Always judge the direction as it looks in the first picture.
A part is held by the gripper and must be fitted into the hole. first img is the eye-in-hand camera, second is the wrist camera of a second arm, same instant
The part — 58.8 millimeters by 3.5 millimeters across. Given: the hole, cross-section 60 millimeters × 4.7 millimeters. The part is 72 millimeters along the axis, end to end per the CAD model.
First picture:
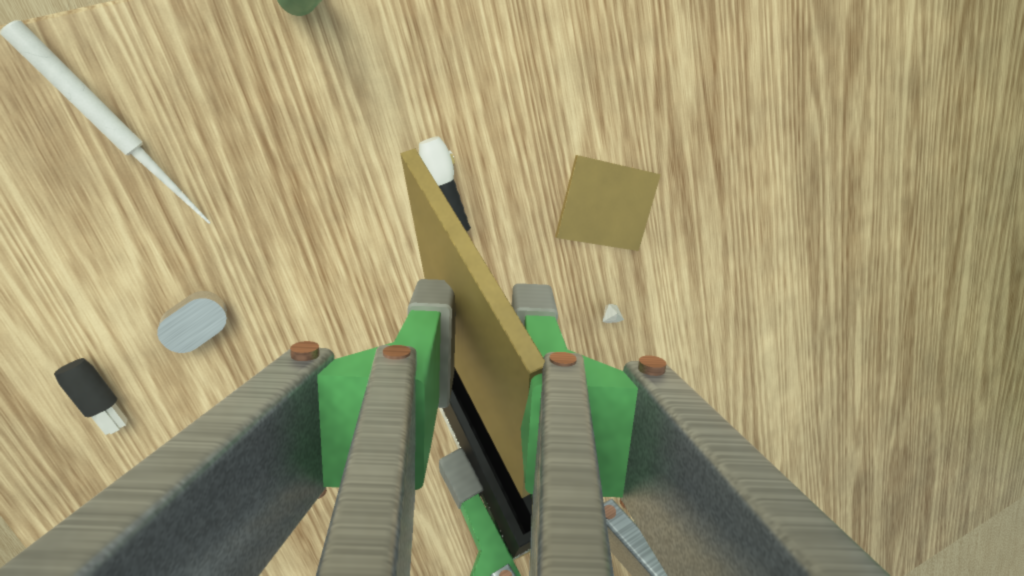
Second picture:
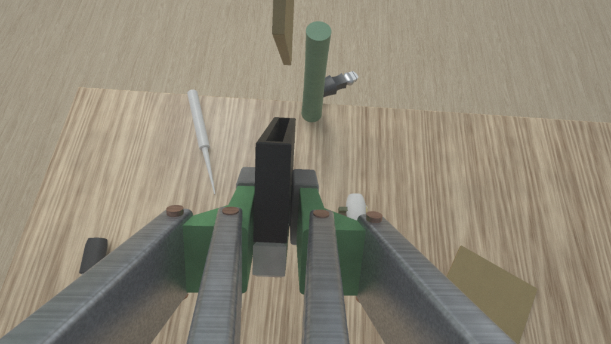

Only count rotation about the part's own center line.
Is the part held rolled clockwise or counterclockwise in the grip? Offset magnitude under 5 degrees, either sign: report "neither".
counterclockwise
